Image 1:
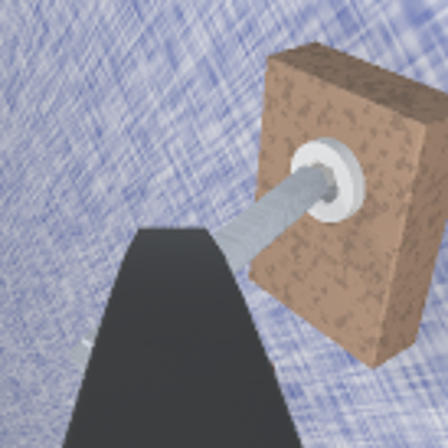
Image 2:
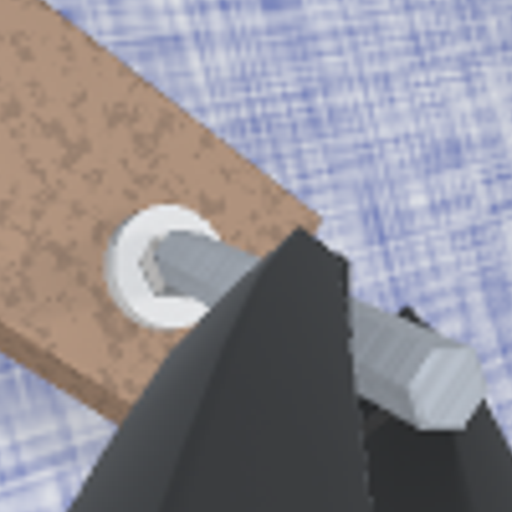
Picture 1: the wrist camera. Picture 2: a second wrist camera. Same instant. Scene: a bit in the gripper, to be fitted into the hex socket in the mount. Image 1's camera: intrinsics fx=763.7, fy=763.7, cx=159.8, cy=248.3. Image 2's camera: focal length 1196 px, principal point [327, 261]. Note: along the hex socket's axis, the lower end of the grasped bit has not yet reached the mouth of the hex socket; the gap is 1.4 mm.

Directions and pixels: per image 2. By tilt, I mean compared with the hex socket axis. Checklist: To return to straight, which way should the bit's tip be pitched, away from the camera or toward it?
The tip should be pitched 12° toward the camera.
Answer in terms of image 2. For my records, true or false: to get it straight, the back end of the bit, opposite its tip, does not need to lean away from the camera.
False
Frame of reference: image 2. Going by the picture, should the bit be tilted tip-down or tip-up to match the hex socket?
tip-down
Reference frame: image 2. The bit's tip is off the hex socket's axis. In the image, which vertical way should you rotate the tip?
Down
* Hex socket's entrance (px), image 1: [320, 183]
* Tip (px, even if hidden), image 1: [311, 182]
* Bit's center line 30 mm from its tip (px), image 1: [245, 238]
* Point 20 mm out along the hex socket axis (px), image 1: [254, 211]
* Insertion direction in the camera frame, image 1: [0.81, -0.34, 0.48]
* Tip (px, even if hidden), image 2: [180, 256]
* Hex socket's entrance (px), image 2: [172, 266]
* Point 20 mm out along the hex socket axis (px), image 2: [236, 247]
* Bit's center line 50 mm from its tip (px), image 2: [324, 327]
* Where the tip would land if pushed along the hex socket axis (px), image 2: [176, 257]
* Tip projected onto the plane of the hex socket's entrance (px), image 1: [316, 180]
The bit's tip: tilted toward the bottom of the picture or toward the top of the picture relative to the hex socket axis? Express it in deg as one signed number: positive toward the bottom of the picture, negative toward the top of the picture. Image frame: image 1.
-9
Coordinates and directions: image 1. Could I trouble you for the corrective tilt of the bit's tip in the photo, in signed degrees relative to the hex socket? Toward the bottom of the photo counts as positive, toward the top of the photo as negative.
+9°
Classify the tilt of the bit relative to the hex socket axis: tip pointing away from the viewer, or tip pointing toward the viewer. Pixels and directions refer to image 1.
Away
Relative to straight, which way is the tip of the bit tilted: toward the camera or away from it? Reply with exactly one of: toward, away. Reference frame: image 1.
away
